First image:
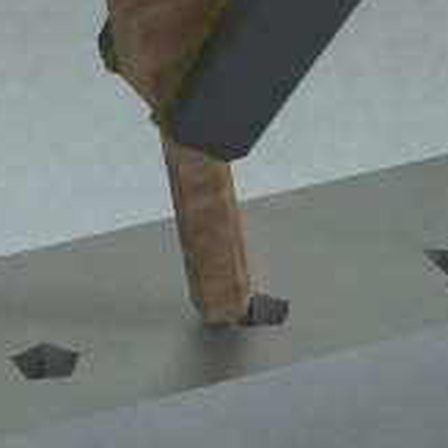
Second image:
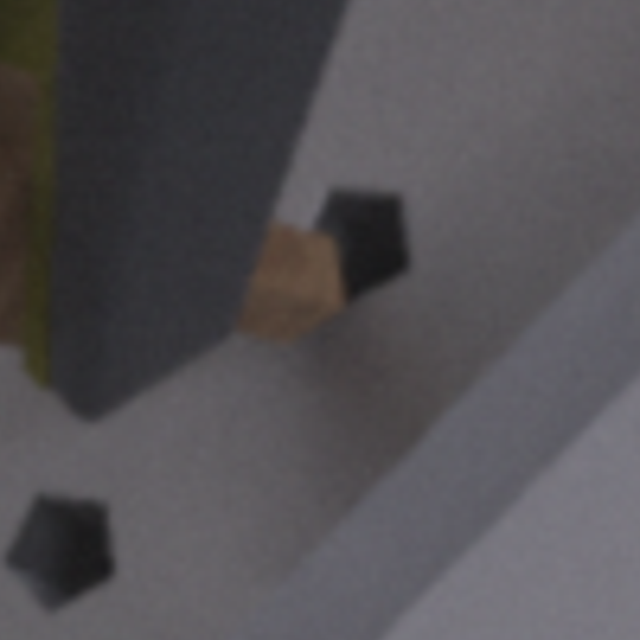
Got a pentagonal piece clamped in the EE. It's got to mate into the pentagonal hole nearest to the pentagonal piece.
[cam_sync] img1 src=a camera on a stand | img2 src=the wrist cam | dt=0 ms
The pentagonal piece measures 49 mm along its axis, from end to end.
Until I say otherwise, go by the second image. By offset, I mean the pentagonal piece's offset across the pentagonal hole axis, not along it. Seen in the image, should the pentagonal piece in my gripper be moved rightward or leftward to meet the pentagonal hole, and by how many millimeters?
Rightward, 3.6 mm
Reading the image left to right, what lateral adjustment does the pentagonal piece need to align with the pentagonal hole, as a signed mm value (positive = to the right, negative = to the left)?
+3.6 mm
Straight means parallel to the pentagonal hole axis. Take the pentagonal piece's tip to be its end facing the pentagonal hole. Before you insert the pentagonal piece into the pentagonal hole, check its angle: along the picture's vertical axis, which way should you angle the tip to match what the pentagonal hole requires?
Down
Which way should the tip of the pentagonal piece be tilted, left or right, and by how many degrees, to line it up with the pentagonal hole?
Left, 6.6 degrees
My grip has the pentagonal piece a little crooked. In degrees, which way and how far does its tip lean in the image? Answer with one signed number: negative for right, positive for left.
-6.6°
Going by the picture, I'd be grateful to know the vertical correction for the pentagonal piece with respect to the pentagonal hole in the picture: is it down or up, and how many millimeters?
Up, 3.1 mm
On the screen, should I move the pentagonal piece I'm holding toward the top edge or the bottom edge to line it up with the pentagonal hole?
top
